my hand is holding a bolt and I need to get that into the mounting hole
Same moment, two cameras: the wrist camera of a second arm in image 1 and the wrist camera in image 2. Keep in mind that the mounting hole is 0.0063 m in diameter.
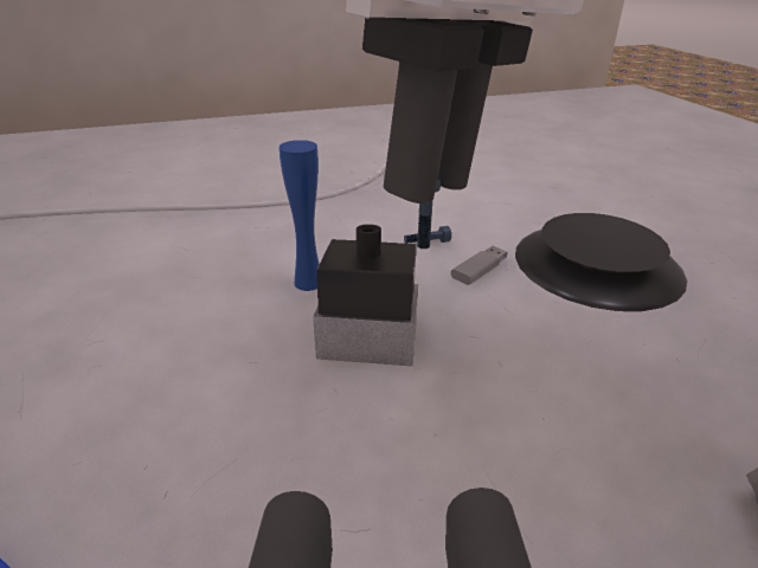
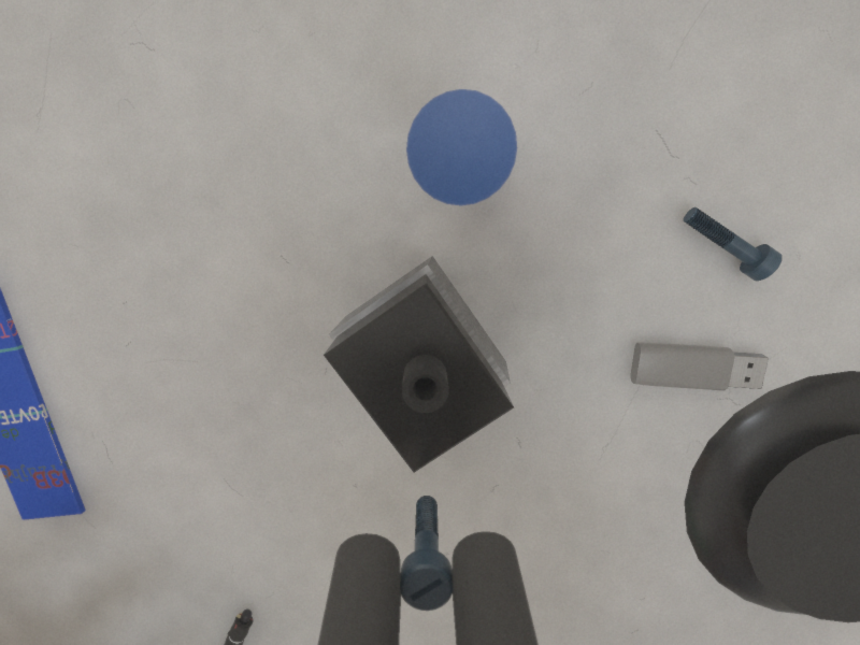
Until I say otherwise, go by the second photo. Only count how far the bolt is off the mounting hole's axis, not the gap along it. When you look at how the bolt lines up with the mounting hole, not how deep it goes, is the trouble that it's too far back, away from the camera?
Yes
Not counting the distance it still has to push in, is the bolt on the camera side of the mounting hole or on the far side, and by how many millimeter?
On the far side, 33 mm.
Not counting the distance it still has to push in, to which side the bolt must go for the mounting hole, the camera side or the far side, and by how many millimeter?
To the camera side, 33 mm.
